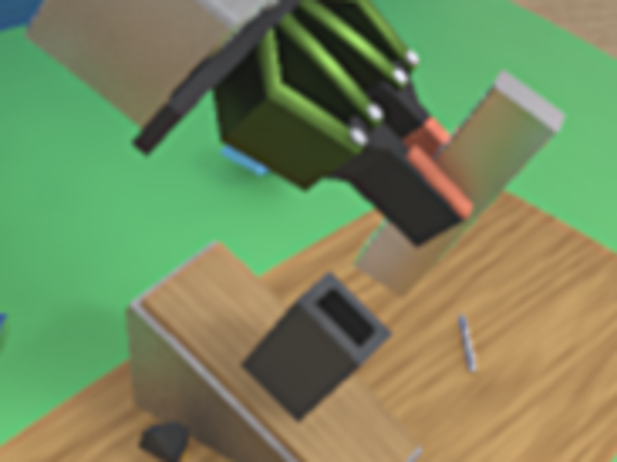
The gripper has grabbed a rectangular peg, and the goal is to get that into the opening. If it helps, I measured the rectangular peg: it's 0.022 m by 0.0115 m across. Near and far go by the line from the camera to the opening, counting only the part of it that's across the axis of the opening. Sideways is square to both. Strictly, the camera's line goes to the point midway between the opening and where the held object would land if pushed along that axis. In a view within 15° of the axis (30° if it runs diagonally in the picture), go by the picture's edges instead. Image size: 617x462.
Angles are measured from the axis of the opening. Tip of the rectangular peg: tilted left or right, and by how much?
Right by 3°

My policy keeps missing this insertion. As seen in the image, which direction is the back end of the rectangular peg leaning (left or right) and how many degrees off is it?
Left, 3 degrees

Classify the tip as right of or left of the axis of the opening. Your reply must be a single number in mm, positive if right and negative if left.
-1.7

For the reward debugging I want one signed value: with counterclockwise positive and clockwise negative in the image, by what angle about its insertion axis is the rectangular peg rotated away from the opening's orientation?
13°

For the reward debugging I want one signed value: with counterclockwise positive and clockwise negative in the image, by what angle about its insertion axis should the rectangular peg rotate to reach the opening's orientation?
-13°
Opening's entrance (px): (346, 316)
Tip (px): (383, 272)
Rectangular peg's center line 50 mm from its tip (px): (455, 188)
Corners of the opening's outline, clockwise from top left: (313, 302), (333, 285), (377, 330), (359, 349)
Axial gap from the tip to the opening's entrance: 32.4 mm
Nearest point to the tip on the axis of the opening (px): (389, 273)
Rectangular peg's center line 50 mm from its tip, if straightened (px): (462, 193)
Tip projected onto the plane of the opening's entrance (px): (340, 316)
